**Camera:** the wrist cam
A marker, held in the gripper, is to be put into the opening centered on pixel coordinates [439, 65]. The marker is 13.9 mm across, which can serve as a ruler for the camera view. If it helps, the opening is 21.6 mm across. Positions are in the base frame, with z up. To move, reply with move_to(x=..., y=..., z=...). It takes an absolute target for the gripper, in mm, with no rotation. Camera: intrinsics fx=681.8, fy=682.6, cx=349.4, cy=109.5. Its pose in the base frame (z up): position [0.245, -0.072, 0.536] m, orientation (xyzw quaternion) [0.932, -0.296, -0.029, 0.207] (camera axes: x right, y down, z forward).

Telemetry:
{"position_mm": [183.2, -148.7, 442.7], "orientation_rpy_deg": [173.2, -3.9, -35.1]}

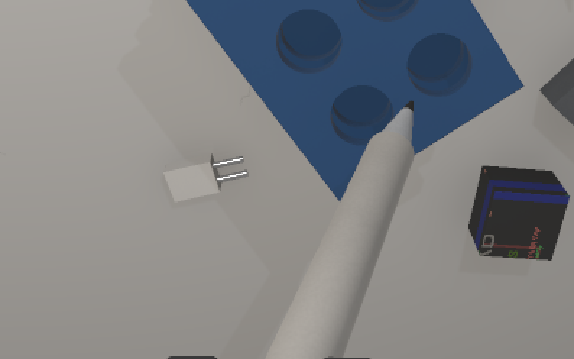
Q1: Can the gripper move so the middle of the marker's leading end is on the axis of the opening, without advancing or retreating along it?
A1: move_to(x=197.3, y=-144.7, z=442.2)
